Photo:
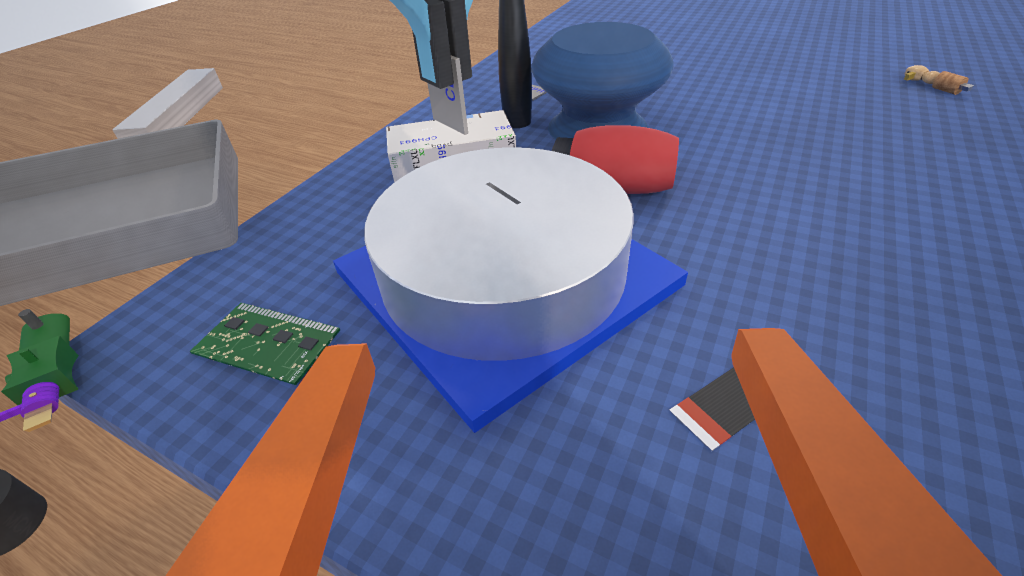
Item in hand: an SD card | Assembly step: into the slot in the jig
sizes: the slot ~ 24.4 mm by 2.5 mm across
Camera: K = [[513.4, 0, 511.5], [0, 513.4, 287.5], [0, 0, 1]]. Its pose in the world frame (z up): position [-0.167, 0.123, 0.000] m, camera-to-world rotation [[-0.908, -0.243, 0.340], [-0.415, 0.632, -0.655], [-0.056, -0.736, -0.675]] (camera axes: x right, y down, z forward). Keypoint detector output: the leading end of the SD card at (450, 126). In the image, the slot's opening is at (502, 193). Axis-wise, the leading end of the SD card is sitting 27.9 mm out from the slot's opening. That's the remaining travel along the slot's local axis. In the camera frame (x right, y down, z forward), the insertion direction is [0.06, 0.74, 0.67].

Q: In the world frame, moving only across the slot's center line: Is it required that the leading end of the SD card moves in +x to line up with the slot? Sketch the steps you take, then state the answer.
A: Move right ≈ 20.6 mm, along [-0.86, -0.51, 0.00]
Move away from the camera ≈ -15.5 mm, along [0.51, -0.86, 0.00]
x: 20.6 × -0.86 + -15.5 × 0.51 = -25.6 mm
=> No

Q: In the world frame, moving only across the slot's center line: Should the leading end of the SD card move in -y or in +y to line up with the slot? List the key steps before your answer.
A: Move right ≈ 20.6 mm, along [-0.86, -0.51, 0.00]
Move away from the camera ≈ -15.5 mm, along [0.51, -0.86, 0.00]
y: 20.6 × -0.51 + -15.5 × -0.86 = 2.8 mm
=> +y

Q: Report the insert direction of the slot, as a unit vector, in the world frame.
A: [0.00, 0.00, -1.00]

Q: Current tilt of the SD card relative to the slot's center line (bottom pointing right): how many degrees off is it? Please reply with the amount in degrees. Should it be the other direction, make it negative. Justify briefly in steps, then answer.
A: Bottom at (450, 126)
10 mm back along its center line: (447, 104)
If it were straight, that would be at (447, 104)
The difference has a component of 0.0 px right
At about 2.28 px/mm, that's 0.0 / 2.28 = 0.0 mm
Its top leans asin(0.0 / 10) = 0° that way
=> 0

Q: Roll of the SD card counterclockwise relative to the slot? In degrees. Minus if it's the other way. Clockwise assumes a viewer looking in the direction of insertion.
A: 3

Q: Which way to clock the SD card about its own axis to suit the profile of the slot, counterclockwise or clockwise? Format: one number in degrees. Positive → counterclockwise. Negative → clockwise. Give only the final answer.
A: -3

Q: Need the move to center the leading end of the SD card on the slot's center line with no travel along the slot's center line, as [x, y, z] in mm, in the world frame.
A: [-25.6, 2.9, 0.0]

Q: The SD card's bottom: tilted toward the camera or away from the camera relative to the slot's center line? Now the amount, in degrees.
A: 0°

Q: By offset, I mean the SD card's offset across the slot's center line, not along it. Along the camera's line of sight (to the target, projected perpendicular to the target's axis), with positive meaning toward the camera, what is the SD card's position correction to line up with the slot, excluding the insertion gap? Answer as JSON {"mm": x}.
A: {"mm": 15.5}

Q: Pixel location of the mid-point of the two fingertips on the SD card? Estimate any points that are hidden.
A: (446, 78)

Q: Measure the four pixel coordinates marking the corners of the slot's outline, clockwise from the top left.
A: (485, 184), (489, 182), (521, 202), (517, 204)

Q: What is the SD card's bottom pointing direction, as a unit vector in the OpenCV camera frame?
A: [0.06, 0.74, 0.67]

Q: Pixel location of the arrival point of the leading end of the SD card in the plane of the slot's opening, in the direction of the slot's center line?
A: (458, 180)

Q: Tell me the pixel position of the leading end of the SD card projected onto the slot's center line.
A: (498, 137)
